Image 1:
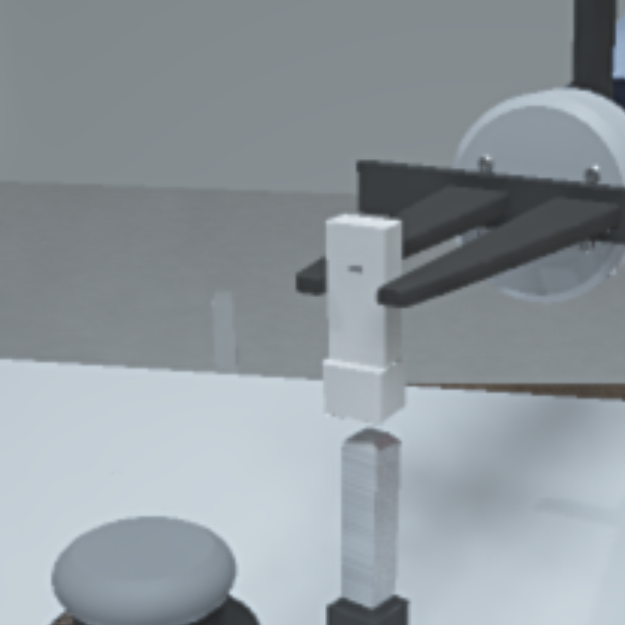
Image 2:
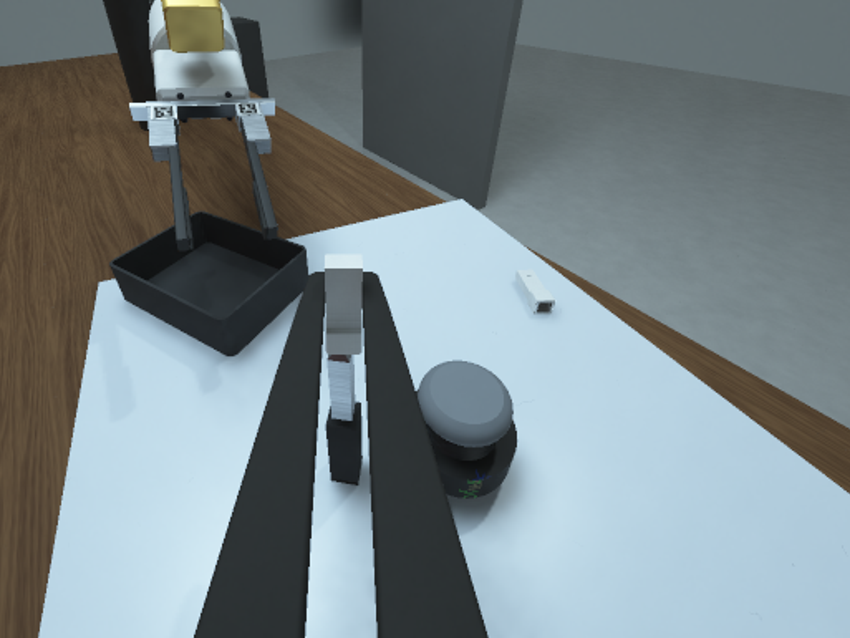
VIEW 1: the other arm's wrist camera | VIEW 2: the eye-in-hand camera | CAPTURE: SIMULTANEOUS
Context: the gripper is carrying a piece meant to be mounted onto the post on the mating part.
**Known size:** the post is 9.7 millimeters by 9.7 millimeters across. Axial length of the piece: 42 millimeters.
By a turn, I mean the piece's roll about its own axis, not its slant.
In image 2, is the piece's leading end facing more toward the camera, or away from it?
away
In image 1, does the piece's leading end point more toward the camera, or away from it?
away
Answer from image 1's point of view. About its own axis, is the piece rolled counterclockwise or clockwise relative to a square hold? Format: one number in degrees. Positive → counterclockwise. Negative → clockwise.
0
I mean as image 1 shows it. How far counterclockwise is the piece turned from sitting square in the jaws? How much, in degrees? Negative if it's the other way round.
0
